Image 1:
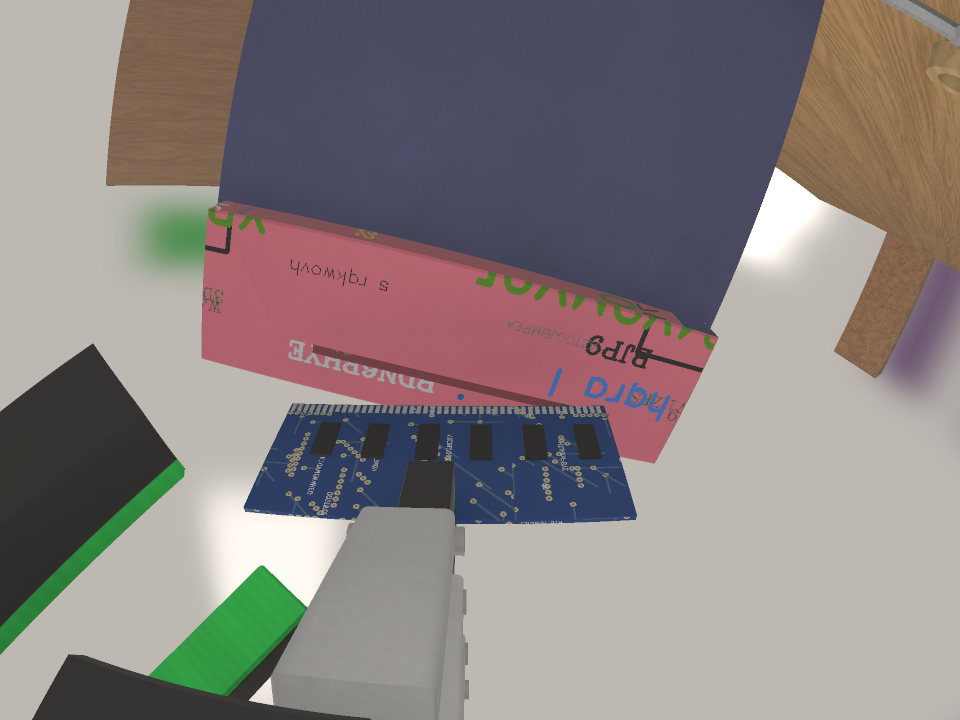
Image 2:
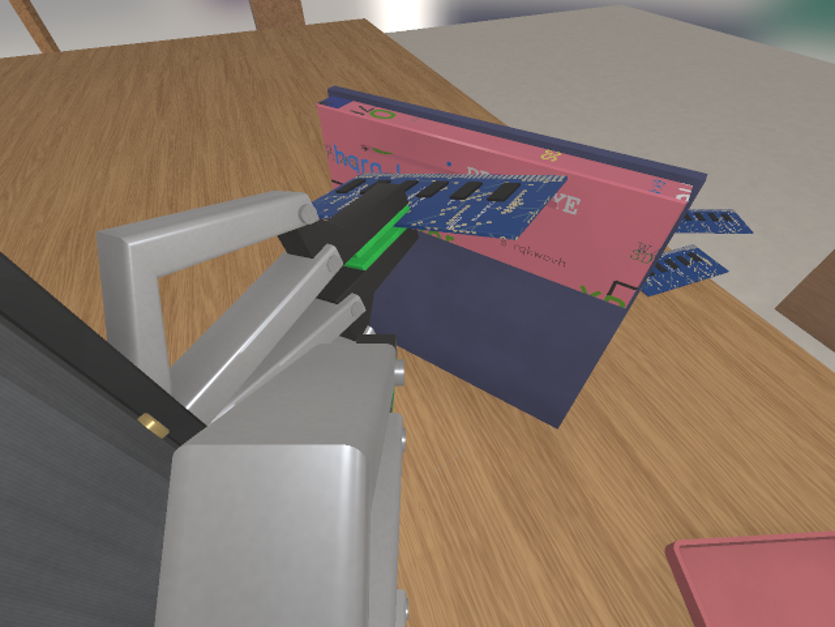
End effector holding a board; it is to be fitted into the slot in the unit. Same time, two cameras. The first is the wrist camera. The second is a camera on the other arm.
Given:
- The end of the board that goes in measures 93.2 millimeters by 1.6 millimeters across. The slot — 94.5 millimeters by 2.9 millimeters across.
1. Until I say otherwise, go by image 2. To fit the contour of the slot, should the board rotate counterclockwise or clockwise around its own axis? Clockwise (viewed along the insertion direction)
Clockwise

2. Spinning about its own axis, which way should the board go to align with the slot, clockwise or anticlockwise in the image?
It should go clockwise.

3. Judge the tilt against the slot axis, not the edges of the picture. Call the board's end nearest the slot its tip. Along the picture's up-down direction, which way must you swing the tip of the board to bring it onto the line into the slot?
Upward

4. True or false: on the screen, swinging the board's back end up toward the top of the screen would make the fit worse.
True

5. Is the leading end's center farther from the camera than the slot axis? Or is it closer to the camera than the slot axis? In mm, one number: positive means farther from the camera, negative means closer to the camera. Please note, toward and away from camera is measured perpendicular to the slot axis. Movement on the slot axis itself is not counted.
-6.0

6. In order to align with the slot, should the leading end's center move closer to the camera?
No

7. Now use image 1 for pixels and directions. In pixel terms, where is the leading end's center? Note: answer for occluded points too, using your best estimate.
(444, 407)

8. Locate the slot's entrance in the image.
(464, 385)

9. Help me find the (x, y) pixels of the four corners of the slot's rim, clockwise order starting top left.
(316, 345), (605, 413), (602, 420), (315, 353)

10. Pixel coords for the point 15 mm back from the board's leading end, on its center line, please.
(441, 441)

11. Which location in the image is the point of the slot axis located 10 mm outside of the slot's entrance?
(463, 402)

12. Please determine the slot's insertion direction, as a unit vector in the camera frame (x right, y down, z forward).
[0.00, -0.46, 0.89]

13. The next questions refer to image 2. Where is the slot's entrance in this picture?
(448, 173)

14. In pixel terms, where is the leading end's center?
(448, 175)

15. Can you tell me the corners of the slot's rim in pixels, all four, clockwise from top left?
(362, 144), (554, 201), (553, 208), (363, 150)

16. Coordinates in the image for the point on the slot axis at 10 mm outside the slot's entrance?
(436, 183)

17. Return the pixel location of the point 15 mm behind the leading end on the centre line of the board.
(428, 190)

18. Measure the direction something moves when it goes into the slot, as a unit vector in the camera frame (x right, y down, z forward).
[0.54, -0.64, 0.55]

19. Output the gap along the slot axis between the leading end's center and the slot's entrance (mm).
8.4

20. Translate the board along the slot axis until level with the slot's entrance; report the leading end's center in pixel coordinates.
(458, 166)

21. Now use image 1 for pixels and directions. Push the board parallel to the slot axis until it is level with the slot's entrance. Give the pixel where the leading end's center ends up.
(446, 392)

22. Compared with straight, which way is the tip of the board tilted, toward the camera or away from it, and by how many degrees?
Toward the camera, 4°

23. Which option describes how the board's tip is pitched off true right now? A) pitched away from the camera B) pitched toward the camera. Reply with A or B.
B
